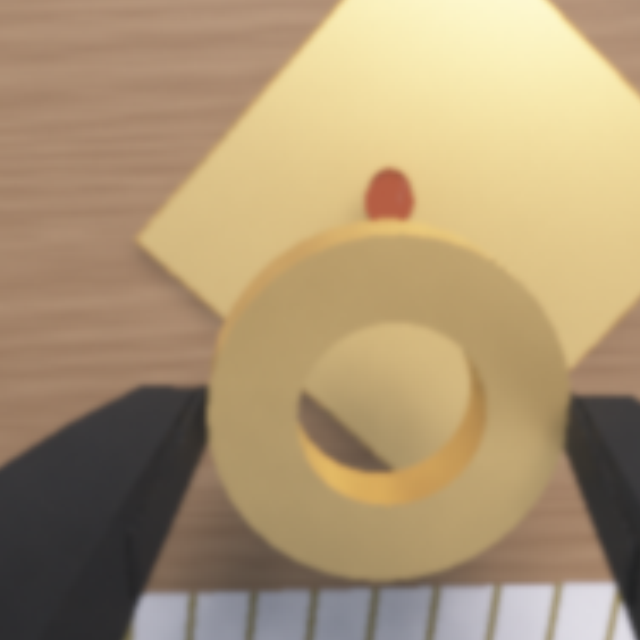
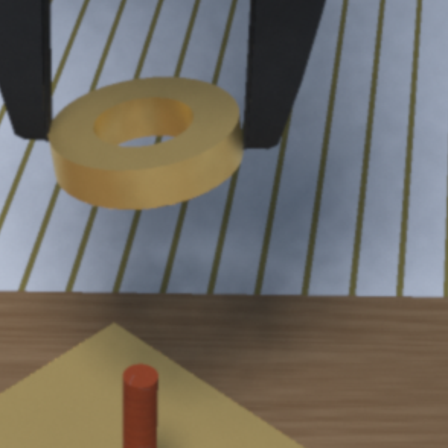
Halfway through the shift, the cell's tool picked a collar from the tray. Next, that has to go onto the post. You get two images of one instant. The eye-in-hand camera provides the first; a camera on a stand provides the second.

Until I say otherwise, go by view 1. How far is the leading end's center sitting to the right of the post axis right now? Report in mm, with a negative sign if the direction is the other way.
-1

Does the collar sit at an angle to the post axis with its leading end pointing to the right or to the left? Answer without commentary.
Left

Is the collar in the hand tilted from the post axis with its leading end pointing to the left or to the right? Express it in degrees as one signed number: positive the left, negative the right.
8

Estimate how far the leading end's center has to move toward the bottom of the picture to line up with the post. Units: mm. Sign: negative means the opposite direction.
-17

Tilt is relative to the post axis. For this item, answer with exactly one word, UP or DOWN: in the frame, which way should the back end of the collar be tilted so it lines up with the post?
UP

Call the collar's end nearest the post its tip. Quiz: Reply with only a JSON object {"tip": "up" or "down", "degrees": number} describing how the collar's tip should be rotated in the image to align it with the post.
{"tip": "down", "degrees": 5}
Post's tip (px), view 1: (389, 201)
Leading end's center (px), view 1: (382, 390)
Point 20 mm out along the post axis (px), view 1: (388, 212)
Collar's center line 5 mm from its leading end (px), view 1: (388, 405)
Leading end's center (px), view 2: (148, 160)
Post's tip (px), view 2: (140, 375)
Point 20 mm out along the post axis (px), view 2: (141, 296)
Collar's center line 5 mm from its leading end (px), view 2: (145, 137)
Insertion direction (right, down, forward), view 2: [0.00, 0.78, 0.62]
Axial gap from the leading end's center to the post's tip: 39 mm
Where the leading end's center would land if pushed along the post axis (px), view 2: (146, 320)
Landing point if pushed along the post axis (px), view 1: (384, 324)

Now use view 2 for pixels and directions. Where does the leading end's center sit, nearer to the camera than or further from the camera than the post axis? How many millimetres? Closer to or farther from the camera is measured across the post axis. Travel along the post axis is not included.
Further, 17 mm

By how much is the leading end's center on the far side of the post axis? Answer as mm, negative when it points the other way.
17
